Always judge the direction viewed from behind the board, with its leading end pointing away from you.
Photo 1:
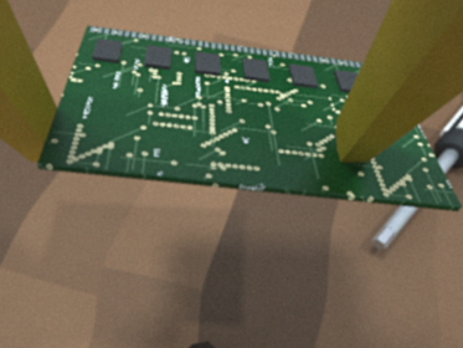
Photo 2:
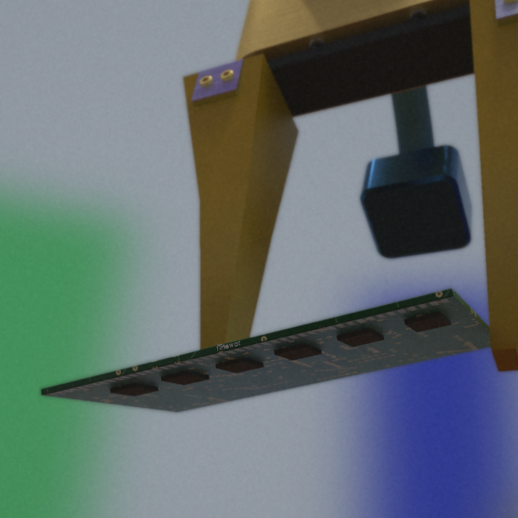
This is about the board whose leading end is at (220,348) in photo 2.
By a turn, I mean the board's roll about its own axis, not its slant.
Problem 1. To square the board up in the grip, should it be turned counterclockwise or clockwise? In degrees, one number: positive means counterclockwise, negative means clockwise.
+7
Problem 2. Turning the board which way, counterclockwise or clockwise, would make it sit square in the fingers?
Counterclockwise
